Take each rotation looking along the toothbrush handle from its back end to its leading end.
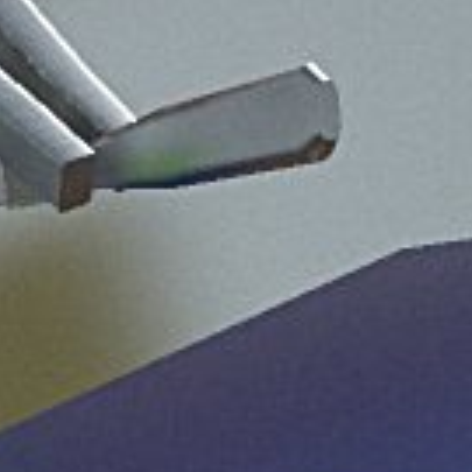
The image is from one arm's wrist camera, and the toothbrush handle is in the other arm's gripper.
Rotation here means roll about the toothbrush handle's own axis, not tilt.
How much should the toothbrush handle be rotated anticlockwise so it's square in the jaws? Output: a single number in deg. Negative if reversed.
-12
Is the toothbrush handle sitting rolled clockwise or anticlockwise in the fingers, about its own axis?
anticlockwise
